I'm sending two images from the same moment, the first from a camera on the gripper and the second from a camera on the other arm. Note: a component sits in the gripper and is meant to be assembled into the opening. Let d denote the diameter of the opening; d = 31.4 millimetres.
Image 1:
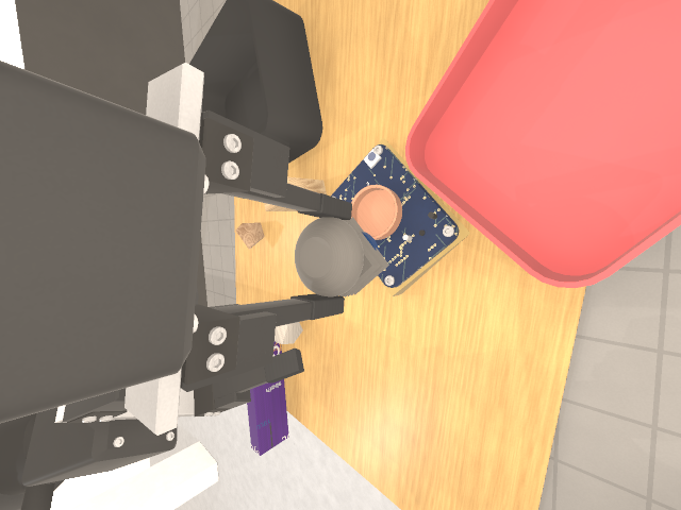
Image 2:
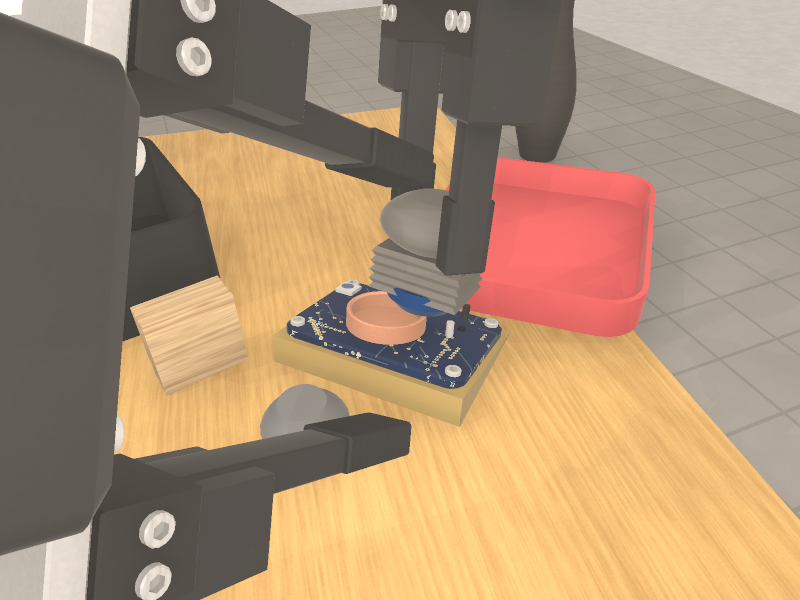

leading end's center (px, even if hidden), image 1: [360, 255]
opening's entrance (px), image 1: [371, 211]
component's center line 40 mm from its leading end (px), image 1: [319, 257]
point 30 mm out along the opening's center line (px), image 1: [346, 203]
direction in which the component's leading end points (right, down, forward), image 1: [0.55, -0.02, 0.84]
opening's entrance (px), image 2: [387, 308]
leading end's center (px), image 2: [423, 302]
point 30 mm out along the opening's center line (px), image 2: [391, 244]
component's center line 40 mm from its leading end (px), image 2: [438, 205]
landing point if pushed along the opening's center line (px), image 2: [419, 339]
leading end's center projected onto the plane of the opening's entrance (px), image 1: [373, 256]
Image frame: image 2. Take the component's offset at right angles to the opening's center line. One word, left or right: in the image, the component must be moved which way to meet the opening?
left
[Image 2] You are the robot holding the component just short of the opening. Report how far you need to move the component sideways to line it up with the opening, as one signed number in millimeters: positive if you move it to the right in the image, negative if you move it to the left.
-14.6 mm
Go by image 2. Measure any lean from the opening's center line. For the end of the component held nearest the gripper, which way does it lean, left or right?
right
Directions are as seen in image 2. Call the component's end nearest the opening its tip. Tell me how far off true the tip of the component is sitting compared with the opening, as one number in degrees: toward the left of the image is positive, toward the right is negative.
2°
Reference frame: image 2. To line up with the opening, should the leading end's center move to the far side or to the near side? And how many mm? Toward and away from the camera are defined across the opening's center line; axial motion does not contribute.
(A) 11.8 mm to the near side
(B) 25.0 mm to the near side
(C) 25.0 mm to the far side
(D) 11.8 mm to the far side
C
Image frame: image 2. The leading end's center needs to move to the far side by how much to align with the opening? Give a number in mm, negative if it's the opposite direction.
25.0
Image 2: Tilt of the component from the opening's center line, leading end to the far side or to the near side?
far side
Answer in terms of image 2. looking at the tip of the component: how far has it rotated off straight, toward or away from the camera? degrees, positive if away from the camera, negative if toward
+2°
